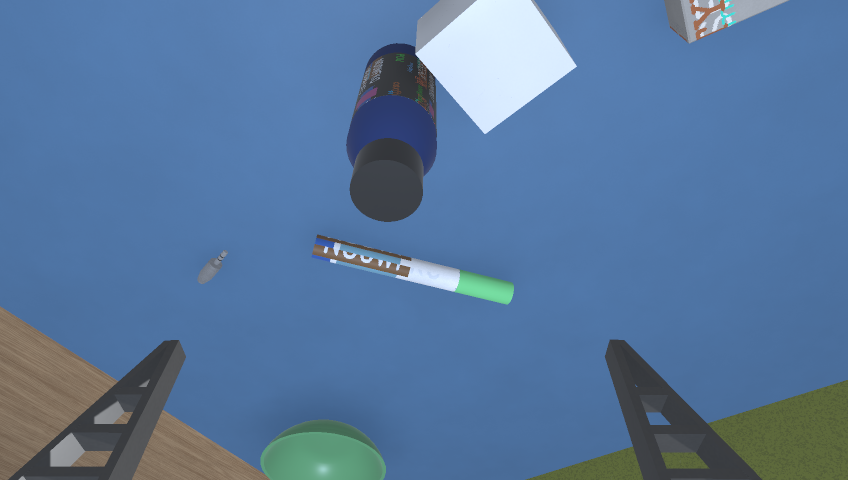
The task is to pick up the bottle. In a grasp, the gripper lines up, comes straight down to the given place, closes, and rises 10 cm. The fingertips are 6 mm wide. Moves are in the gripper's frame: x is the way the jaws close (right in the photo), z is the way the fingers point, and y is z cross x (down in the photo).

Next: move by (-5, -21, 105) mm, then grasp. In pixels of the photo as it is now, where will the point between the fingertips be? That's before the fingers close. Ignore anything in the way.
(393, 102)

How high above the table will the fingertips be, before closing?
92 mm

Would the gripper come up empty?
Yes.

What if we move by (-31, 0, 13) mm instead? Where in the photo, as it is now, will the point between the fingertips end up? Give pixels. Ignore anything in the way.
(283, 310)

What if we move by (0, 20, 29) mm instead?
(401, 321)
